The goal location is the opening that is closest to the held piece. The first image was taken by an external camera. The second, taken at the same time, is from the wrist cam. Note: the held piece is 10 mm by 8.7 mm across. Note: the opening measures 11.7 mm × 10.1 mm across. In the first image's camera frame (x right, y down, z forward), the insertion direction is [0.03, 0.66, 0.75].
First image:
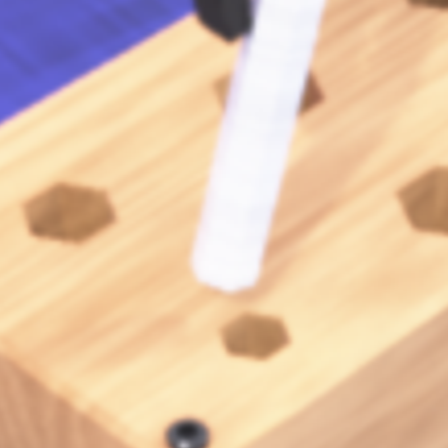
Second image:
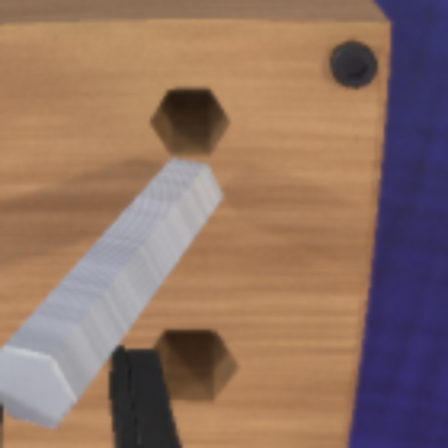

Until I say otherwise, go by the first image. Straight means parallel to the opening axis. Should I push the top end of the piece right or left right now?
Left
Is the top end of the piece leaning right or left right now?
Right
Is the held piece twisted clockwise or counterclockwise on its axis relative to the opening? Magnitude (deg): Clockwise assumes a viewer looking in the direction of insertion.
clockwise, 2.7°
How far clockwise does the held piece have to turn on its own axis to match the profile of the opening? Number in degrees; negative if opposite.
-2.7
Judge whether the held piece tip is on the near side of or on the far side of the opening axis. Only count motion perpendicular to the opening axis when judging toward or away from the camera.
far side
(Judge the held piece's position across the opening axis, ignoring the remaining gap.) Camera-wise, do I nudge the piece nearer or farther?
nearer
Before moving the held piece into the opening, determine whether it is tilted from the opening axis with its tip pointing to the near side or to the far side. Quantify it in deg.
near side, 11.5°
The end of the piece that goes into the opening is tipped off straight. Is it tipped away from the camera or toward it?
toward
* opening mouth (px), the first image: (255, 336)
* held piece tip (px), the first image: (222, 275)
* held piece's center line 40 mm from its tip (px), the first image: (282, 21)
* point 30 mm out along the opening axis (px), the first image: (253, 172)
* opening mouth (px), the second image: (190, 122)
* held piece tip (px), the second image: (189, 189)
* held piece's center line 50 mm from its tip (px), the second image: (29, 388)
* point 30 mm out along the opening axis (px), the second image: (189, 214)
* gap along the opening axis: 0.75 cm
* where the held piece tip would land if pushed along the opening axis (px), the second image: (189, 167)
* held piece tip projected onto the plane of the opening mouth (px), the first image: (223, 314)
